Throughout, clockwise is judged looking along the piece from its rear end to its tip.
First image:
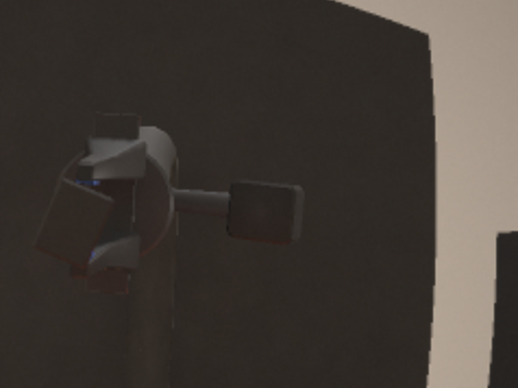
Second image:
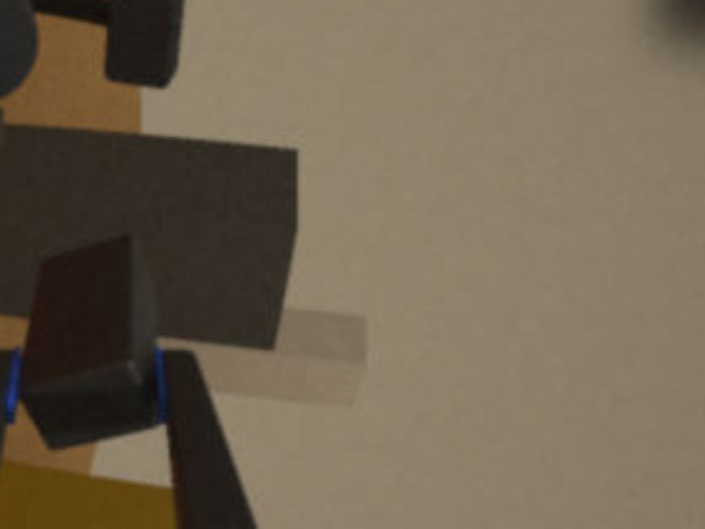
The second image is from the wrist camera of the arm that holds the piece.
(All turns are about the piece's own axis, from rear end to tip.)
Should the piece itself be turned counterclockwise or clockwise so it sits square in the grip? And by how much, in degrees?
clockwise, 20°
